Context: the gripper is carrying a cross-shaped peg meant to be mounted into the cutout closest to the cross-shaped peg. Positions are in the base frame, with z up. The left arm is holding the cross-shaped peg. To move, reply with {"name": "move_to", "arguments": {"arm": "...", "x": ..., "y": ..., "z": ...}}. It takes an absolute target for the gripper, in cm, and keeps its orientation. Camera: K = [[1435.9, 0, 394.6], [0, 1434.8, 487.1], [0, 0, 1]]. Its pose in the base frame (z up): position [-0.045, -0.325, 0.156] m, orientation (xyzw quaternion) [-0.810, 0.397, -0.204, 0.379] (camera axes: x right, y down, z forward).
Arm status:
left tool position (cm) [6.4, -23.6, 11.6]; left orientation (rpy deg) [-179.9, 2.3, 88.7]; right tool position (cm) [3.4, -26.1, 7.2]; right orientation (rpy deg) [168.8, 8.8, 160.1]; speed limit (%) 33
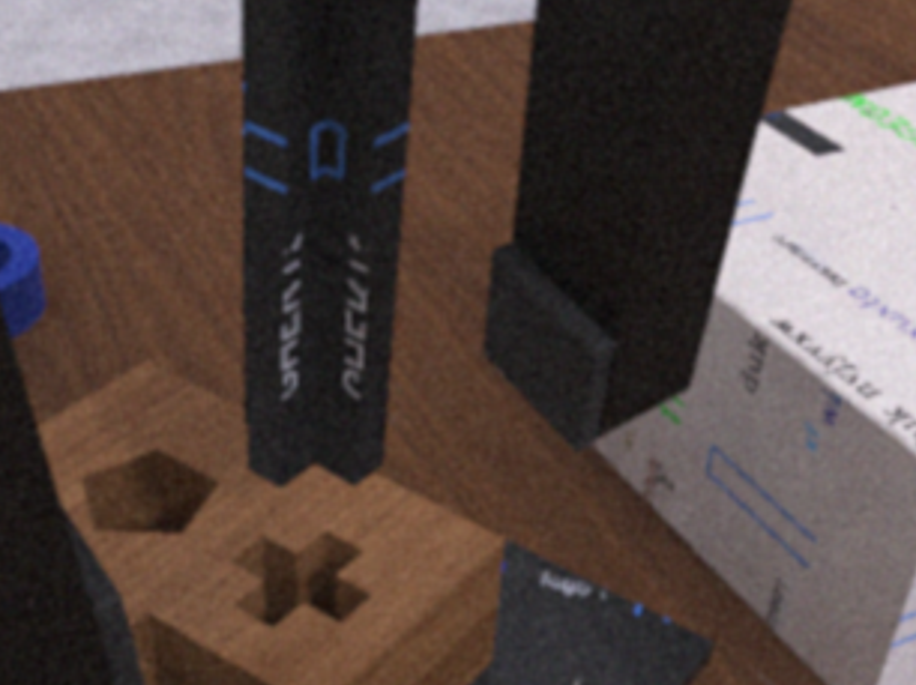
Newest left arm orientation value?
[-179.9, 2.3, 88.7]
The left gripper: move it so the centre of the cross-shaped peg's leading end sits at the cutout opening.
{"name": "move_to", "arguments": {"arm": "left", "x": 6.4, "y": -23.4, "z": 9.2}}
